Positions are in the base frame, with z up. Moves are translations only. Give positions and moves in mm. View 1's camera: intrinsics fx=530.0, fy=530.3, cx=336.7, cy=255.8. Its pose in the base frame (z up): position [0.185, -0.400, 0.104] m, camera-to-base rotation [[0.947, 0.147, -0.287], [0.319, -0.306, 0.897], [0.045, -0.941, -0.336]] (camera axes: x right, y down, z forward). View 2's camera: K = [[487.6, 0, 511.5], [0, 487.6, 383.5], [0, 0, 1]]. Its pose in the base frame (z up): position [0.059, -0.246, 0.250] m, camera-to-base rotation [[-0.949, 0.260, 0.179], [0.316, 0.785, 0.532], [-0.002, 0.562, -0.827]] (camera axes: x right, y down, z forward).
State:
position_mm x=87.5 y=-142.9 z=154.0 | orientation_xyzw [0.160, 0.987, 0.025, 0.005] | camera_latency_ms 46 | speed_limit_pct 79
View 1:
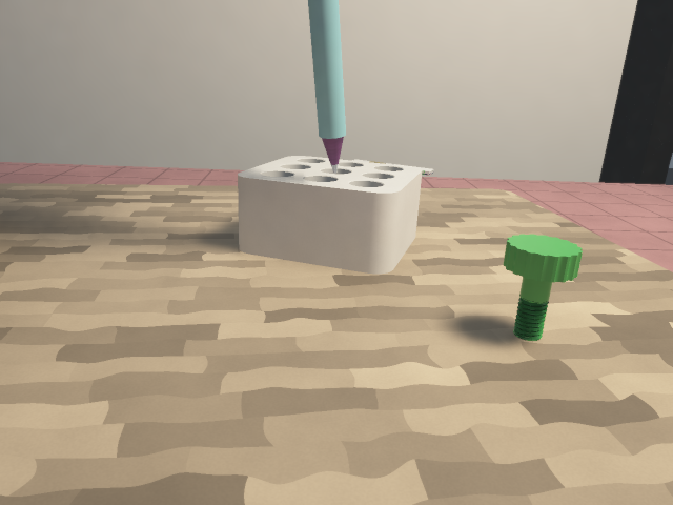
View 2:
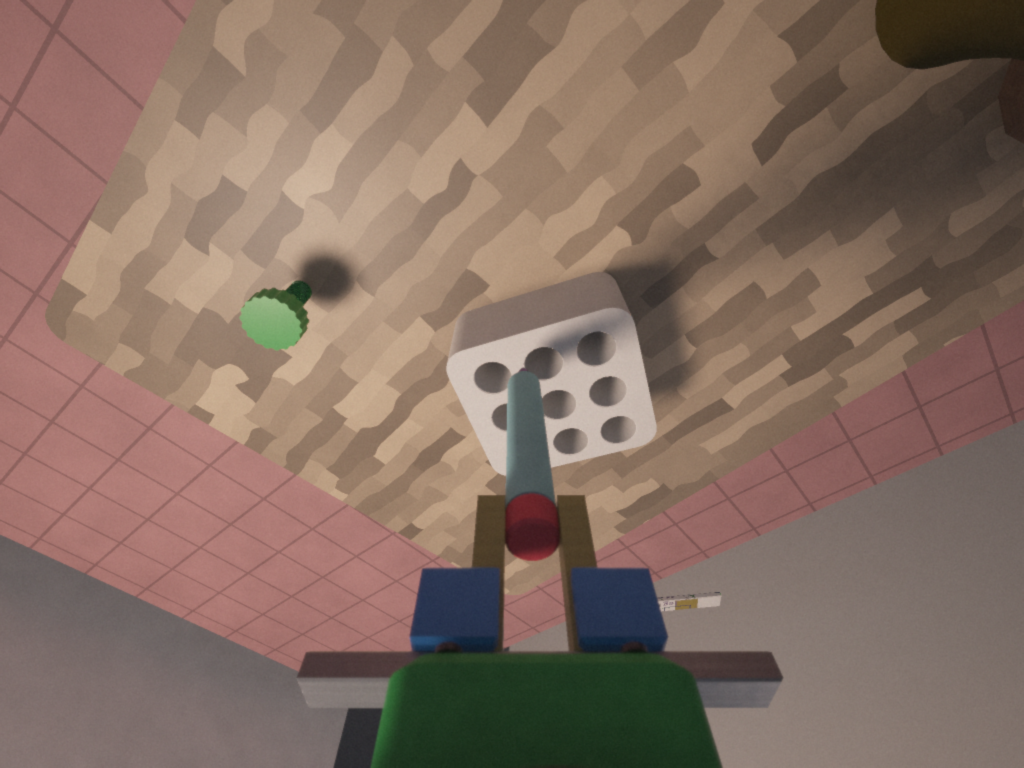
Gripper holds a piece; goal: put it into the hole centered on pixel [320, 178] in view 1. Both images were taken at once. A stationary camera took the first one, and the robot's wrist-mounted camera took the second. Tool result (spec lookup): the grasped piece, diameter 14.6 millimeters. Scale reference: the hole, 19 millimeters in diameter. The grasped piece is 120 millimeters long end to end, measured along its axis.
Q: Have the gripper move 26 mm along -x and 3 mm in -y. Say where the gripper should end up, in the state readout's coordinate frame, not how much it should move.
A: x=61.5 y=-145.9 z=154.0
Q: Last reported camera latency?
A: 46 ms
